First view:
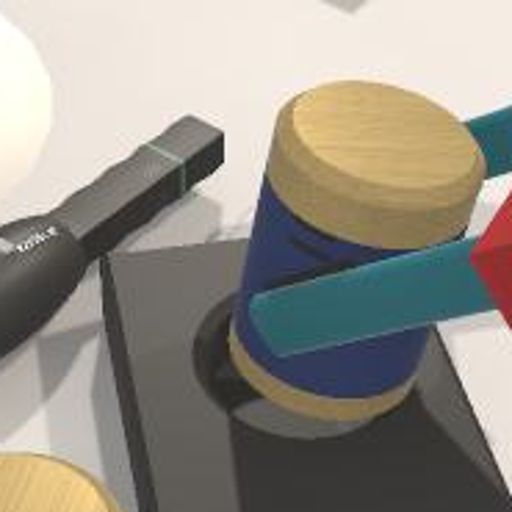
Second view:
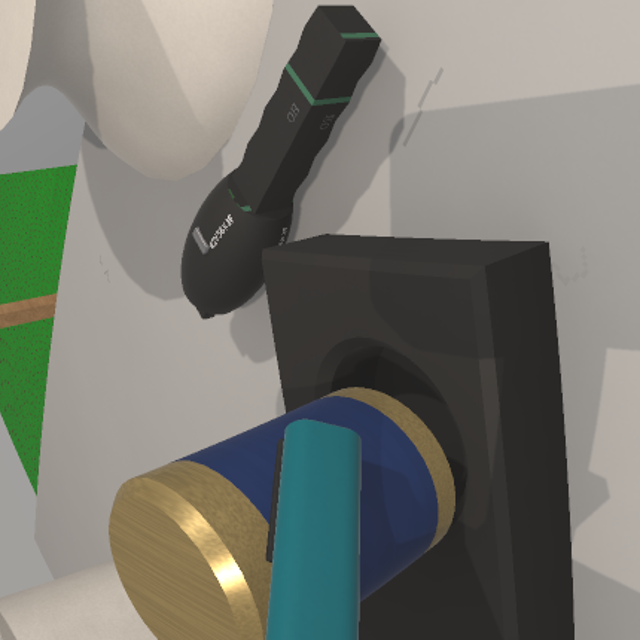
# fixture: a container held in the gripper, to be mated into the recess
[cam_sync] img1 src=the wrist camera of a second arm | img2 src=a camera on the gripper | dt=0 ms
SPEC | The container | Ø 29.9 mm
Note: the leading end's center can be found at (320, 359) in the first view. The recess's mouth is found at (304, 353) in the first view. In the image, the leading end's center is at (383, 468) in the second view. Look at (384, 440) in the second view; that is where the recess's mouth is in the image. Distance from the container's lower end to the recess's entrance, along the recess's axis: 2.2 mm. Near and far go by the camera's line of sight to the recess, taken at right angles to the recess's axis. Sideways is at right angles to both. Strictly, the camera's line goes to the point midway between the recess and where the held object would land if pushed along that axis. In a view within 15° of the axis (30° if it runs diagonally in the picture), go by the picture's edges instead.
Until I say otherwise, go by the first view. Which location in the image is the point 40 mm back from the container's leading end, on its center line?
(379, 152)
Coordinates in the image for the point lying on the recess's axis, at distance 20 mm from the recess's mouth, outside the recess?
(311, 261)
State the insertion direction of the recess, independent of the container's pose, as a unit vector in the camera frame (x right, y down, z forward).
[-0.06, 0.74, 0.68]
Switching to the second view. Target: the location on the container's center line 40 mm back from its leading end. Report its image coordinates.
(189, 578)
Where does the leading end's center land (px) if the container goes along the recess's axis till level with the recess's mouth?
(393, 463)
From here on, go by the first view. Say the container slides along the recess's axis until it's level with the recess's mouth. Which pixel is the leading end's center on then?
(319, 369)
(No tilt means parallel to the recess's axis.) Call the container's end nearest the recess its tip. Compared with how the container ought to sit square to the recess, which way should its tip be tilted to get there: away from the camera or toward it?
Away from the camera
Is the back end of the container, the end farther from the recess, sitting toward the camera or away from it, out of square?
Away from it
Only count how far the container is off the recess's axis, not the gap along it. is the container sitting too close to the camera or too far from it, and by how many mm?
too close to the camera, 3 mm
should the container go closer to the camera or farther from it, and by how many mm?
farther from the camera, 3 mm
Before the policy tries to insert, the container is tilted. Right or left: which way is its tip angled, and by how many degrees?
Left, 8 degrees
